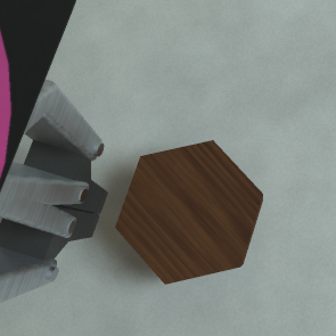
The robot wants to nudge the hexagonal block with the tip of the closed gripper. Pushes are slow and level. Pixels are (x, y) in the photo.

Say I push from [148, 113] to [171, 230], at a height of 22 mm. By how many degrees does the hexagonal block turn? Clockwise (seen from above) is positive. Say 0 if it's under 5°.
-41
